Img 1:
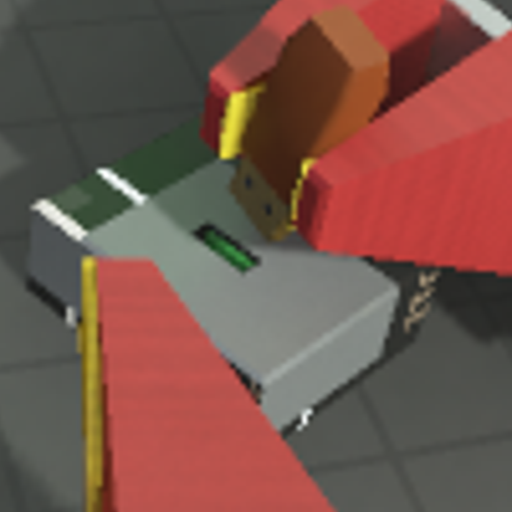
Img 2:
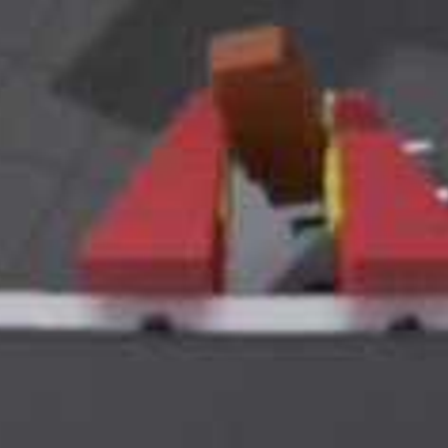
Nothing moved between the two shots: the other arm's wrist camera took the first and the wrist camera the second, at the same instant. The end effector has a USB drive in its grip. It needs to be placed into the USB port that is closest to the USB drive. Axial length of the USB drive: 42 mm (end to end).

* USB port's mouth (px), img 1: [226, 247]
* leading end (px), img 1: [257, 212]
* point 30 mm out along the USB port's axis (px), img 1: [253, 105]
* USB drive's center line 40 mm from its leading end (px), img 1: [347, 45]
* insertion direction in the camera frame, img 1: [-0.06, 0.68, 0.73]
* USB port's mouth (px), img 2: [321, 224]
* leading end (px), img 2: [301, 196]
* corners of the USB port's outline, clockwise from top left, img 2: [289, 218], [349, 210], [354, 229], [293, 238]
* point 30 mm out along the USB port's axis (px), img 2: [328, 124]
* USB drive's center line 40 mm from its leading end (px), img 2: [248, 55]
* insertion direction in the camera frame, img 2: [0.00, 0.64, 0.77]
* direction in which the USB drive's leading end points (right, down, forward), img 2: [0.23, 0.59, 0.77]
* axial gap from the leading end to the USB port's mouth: 11 mm
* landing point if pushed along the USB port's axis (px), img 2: [299, 228]
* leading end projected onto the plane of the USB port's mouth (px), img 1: [247, 261]

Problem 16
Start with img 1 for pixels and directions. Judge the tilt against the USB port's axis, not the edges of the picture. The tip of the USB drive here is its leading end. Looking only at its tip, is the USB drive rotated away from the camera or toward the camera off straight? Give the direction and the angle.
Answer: Away from the camera, 8°

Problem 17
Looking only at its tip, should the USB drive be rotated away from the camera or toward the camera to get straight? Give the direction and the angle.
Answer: Toward the camera, 8°

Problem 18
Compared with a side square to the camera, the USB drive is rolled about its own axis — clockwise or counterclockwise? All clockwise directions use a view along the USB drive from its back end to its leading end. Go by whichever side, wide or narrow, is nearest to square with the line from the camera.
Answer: clockwise

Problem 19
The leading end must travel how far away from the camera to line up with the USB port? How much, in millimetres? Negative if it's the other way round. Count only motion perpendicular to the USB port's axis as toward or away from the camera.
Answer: 2

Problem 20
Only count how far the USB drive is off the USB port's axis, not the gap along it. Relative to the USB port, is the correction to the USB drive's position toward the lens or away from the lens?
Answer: Away from the lens

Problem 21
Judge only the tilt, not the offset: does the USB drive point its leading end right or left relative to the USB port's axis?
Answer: left

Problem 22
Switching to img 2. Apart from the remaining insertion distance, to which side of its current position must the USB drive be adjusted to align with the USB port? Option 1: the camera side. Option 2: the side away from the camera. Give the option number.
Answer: 2

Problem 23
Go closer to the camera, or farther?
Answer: Farther.

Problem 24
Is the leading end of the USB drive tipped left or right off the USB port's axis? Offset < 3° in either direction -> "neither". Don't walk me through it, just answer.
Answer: right

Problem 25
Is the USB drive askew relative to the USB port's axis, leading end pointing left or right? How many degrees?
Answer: right, 13°
